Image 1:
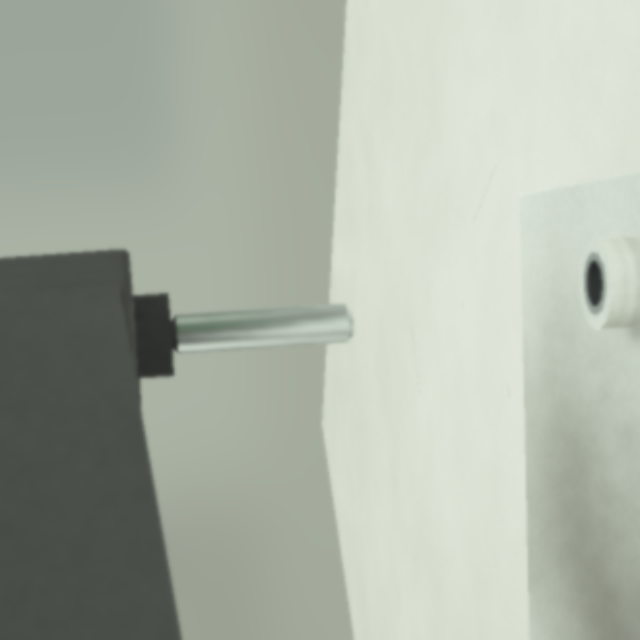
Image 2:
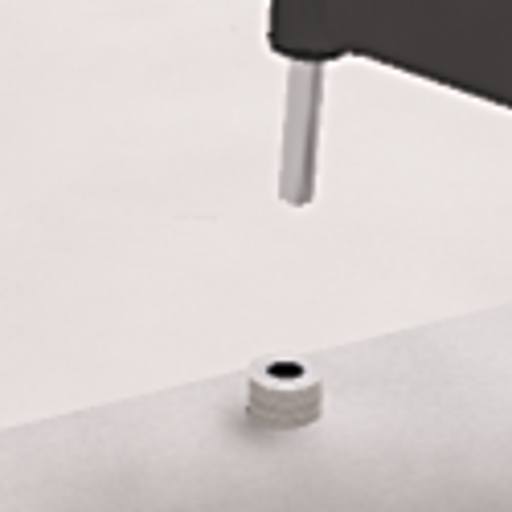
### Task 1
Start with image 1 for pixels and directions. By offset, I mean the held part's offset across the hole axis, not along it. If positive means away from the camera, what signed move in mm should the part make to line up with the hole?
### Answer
-1 mm
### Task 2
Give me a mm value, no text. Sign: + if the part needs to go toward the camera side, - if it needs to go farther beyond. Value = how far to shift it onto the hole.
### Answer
1
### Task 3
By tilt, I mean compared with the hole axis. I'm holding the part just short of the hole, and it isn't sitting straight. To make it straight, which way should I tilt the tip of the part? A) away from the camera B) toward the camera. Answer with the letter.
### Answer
B
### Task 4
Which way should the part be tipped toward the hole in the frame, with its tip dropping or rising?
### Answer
dropping
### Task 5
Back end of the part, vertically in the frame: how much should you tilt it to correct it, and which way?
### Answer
2.0°, up
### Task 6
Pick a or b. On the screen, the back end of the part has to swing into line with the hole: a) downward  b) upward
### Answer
b
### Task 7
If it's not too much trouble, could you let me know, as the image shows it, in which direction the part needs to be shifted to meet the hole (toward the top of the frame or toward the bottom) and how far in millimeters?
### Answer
Toward the top of the frame, 3 mm
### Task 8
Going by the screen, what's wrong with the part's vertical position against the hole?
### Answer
It's low
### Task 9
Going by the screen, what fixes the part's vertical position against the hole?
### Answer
Bring it higher
